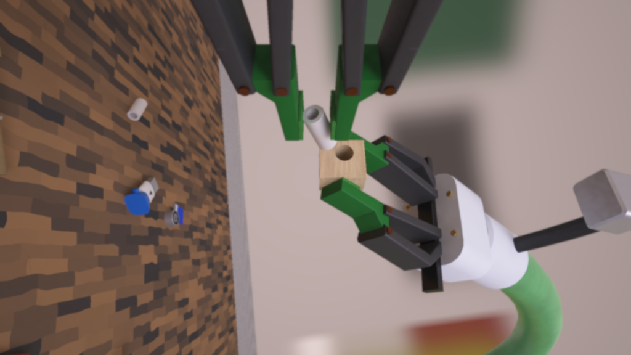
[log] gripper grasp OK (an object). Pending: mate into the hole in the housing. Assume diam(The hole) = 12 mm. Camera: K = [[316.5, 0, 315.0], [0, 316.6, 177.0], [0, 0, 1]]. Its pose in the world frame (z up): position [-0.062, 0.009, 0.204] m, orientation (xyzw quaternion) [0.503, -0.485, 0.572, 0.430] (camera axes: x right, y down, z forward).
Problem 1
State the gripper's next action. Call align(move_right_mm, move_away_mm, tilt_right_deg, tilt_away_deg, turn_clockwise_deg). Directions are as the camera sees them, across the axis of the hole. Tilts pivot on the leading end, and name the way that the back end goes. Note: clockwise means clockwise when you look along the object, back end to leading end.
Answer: align(11.0, 8.3, 18, 3, 0)

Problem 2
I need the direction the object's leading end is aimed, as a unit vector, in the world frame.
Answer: [-0.31, -0.91, 0.28]

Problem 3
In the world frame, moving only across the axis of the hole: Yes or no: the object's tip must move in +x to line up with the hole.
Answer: yes

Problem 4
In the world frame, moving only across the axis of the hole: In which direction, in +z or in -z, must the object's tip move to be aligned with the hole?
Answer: +z

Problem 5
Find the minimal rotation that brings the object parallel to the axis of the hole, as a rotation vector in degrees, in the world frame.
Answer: [17, -5, 2]
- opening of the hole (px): [344, 152]
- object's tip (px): [327, 141]
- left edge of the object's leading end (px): [317, 141]
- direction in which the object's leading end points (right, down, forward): [0.31, 0.42, 0.86]
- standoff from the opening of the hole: 24.3 mm
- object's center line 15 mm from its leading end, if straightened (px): [327, 125]
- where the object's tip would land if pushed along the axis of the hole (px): [326, 162]
